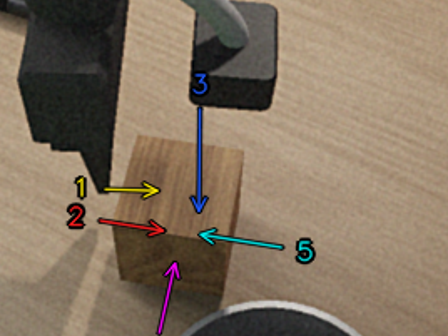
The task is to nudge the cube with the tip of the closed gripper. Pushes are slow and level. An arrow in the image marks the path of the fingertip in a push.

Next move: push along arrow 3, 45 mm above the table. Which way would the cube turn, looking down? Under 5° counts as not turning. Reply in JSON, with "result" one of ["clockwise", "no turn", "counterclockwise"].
{"result": "clockwise"}
